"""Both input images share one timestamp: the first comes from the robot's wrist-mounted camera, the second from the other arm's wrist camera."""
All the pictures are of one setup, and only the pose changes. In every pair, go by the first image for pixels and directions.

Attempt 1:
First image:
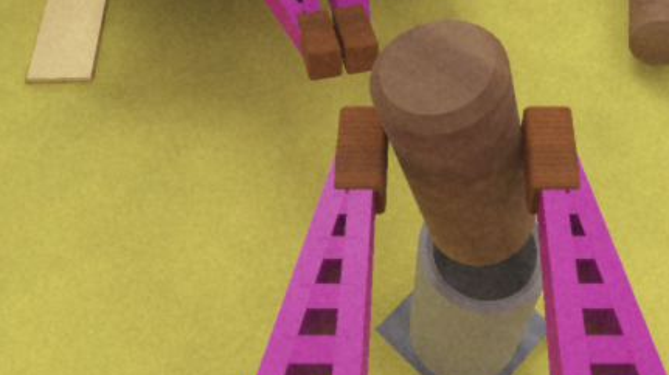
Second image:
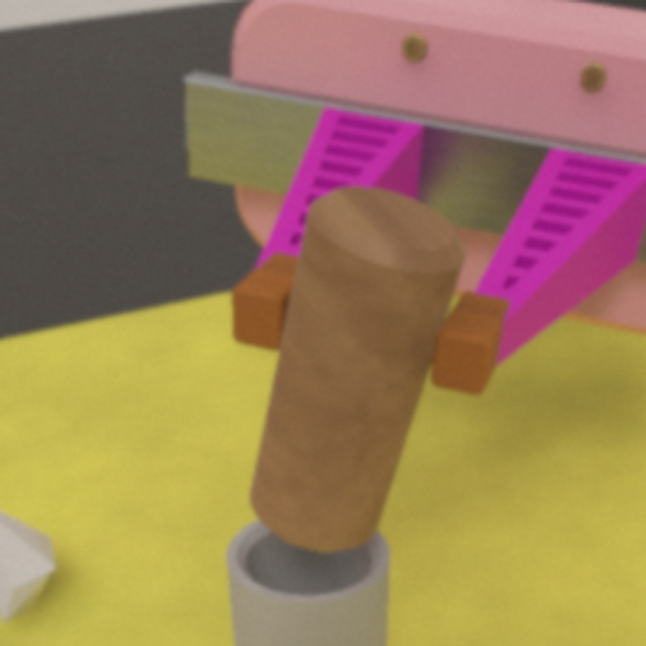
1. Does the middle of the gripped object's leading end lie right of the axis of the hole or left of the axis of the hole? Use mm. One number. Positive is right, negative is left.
-2.1

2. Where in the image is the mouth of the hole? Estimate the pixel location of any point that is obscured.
[485, 247]

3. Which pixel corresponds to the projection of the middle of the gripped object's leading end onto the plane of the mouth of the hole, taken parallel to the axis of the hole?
[477, 237]

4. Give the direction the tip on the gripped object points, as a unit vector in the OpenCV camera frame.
[0.18, 0.60, 0.78]

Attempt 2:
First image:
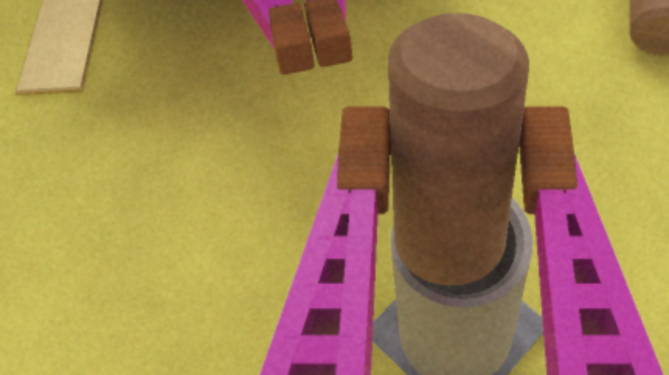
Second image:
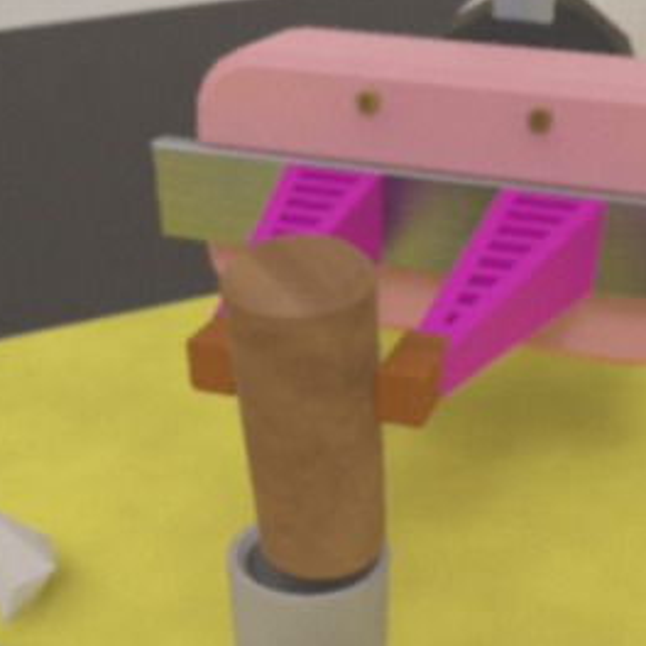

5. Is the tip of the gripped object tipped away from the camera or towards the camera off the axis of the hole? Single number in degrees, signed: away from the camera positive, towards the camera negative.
-8

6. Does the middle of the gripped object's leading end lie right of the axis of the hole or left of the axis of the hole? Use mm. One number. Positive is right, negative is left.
-2.2

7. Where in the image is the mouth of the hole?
[461, 238]

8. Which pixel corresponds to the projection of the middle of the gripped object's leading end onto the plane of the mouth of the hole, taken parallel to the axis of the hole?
[449, 245]

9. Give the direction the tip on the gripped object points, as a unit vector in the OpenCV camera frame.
[-0.01, 0.73, 0.68]

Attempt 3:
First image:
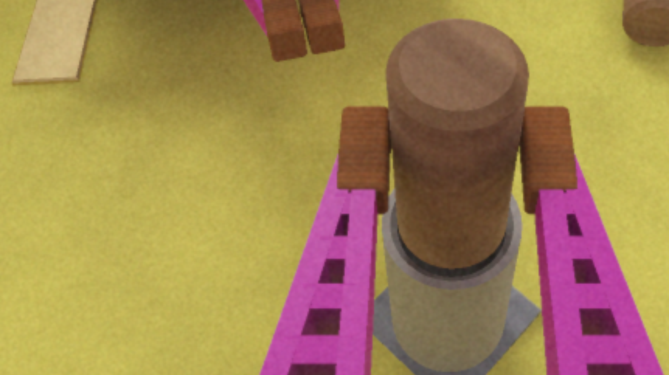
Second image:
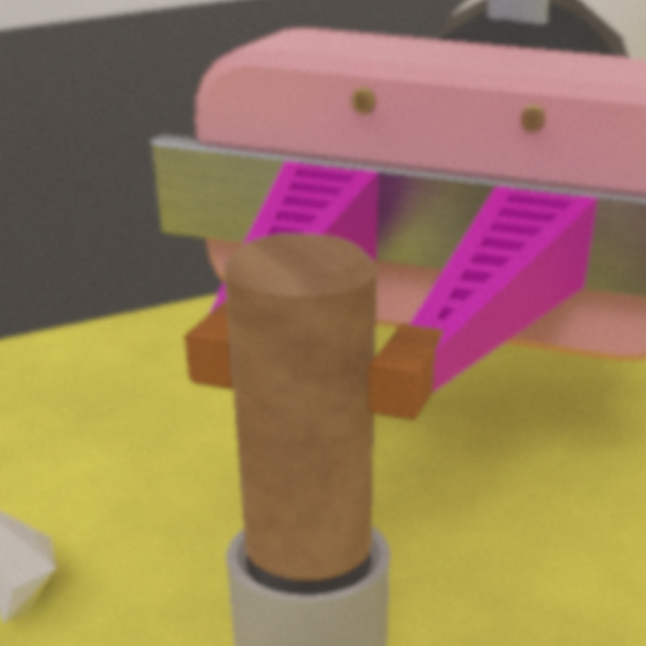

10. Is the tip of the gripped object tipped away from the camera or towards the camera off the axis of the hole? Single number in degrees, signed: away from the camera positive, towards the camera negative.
0

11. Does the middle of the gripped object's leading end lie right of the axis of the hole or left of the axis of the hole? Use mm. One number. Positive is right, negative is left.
0.0

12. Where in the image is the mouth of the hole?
[451, 222]

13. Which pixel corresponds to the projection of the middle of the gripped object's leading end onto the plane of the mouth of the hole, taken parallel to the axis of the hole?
[451, 222]

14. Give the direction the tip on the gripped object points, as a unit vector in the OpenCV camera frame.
[0.00, 0.62, 0.78]

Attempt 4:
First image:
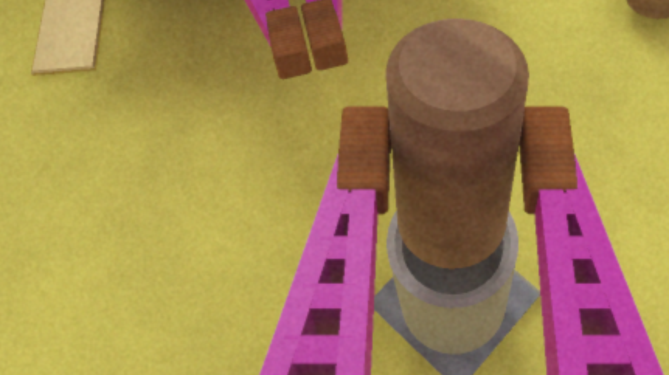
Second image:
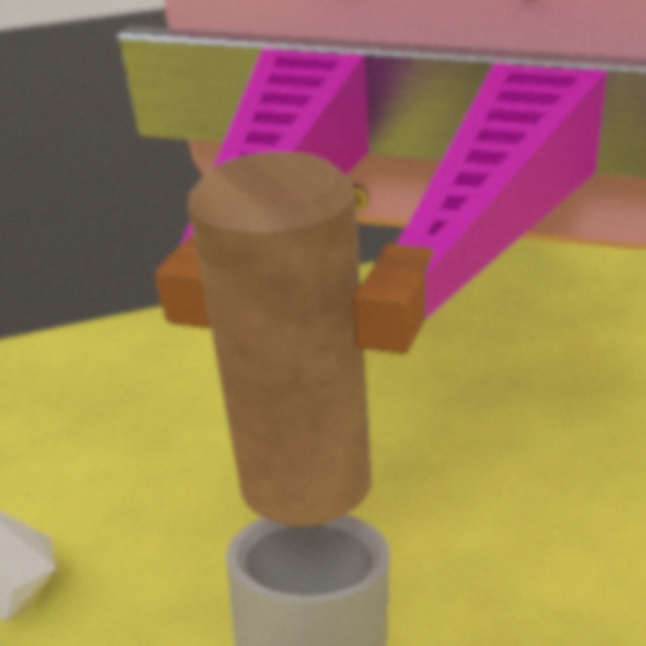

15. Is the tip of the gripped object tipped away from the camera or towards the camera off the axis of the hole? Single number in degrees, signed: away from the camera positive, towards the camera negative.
-8

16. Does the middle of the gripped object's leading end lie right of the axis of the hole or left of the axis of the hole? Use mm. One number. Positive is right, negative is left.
-0.1

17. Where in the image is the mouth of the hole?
[452, 241]

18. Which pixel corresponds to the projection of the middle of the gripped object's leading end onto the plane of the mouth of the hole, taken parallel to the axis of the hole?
[452, 241]

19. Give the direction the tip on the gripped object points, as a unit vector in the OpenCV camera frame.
[0.00, 0.62, 0.78]

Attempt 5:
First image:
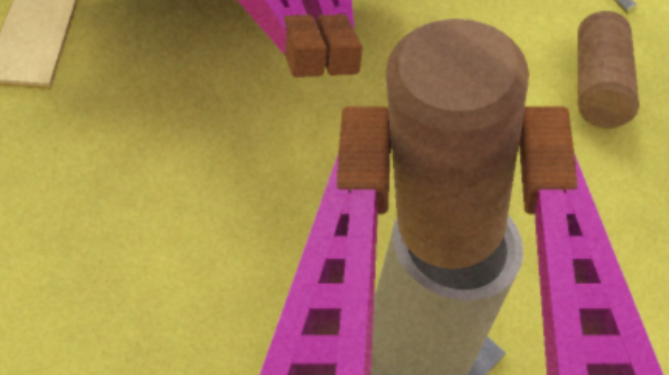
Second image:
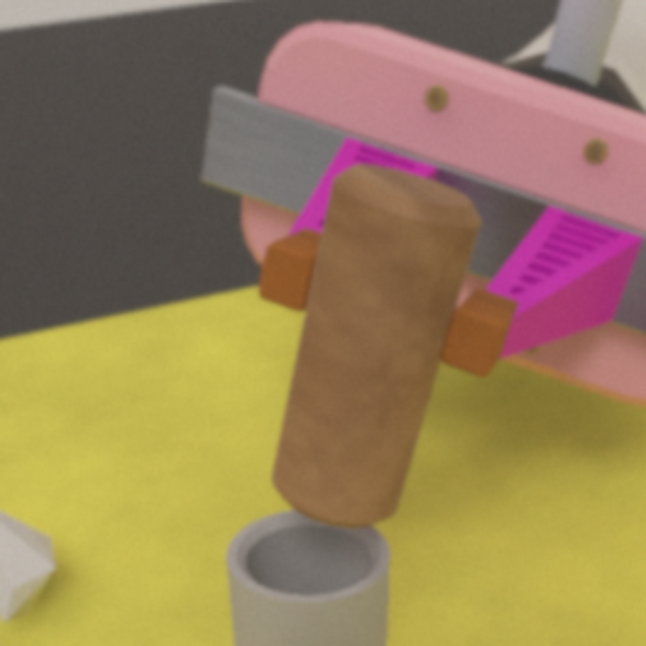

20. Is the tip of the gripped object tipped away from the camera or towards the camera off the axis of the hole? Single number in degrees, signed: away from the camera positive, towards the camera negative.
11

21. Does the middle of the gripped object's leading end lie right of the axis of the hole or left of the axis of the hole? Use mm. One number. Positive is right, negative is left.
-2.5

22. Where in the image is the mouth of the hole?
[458, 240]

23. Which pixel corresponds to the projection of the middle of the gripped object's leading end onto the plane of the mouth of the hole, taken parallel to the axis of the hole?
[442, 248]

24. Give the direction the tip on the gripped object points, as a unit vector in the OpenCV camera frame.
[0.00, 0.62, 0.78]

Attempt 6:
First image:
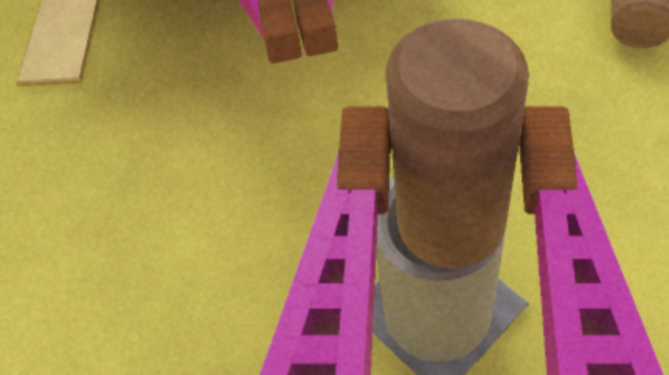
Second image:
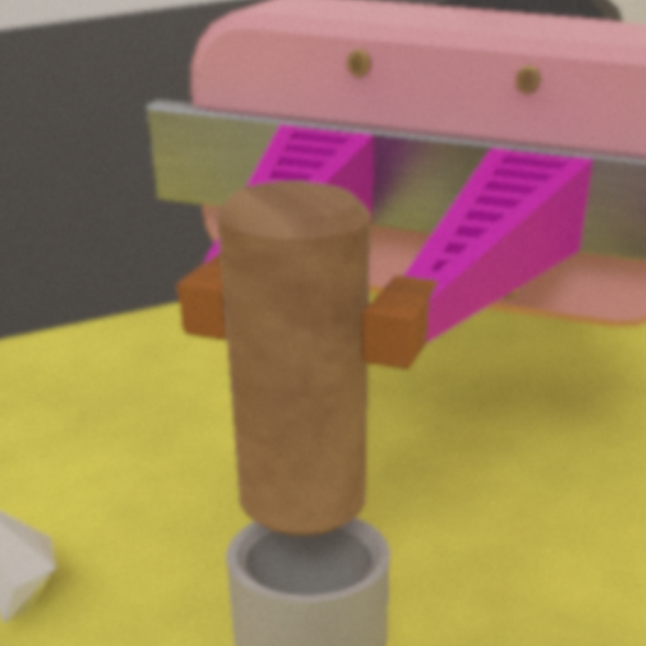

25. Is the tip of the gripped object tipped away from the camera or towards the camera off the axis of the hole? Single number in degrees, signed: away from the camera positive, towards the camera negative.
0

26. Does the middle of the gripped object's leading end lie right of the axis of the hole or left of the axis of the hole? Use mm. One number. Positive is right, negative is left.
2.5

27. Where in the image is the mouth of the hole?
[439, 217]

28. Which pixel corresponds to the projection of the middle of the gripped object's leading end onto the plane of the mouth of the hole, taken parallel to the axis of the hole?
[451, 235]

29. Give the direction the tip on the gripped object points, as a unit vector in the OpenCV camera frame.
[0.00, 0.62, 0.78]
